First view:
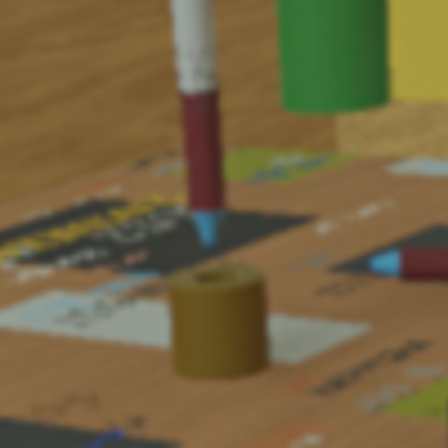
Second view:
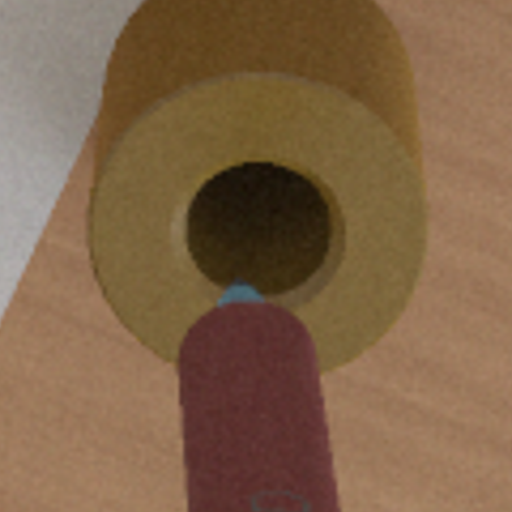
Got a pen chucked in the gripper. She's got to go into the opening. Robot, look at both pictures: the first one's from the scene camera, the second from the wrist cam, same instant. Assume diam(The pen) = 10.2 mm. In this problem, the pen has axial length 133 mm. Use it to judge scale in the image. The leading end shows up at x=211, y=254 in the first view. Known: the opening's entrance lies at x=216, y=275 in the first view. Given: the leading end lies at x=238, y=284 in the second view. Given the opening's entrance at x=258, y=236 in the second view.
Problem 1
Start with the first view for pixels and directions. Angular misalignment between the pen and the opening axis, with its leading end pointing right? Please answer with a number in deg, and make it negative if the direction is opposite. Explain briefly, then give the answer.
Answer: Leading end at x=211, y=254
50 mm back along its center line: x=197, y=64
If it were straight, that would be at x=199, y=62
The difference has a component of 2.6 px left
At about 3.88 px/mm, that's 2.6 / 3.88 = 0.7 mm
Its tail end leans asin(0.7 / 50) = 1° that way, so its leading end points right
=> 1

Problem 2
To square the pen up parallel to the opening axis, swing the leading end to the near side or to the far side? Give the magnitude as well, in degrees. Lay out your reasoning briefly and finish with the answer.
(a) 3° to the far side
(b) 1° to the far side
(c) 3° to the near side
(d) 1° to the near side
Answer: If it were straight, the pen would be seen about 77° from end-on
It's seen about 74° from end-on
Its tail end leans 77 - 74 = 3° to the near side, so its leading end points to the far side
=> c

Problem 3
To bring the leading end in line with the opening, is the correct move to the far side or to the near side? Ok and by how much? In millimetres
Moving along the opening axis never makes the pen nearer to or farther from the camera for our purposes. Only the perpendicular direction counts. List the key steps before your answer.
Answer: The first view: leading end at x=211, y=254, opening at x=216, y=275
The second view: leading end at x=238, y=284, opening at x=258, y=236
Let g be the gap along the axis, d the offset away from the first view's camera, and s the offset to the right in the first view
s ≈ -1.0 mm
In the first view it looks 5.8 mm out along the axis: 0.97 g + 0.23 d = 5.8
In the second view it looks -1.5 mm across the axis (right is positive): -0.98 d - 0.19 s = -1.5
Solving: g = 5.6 mm, d = 1.7 mm
=> near side, 1.7 mm

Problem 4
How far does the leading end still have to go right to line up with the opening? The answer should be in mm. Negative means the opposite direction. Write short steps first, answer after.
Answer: Leading end at x=211, y=254, opening at x=216, y=275
Gap along the axis ≈ 5.5 mm
Pushed straight in, it lands at x=212, y=274
Its miss has a component of 3.9 px left
Scale that way ≈ 3.75 px/mm
Offset = 3.9 / 3.75 = 1.0 mm
=> 1.0
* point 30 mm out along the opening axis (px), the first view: x=209, y=162
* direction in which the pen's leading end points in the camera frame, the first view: [0.07, 0.90, 0.44]
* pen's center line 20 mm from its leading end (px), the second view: x=252, y=412
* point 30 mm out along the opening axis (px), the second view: x=256, y=427
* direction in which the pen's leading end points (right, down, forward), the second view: [-0.07, -0.59, 0.80]
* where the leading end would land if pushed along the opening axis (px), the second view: x=239, y=252
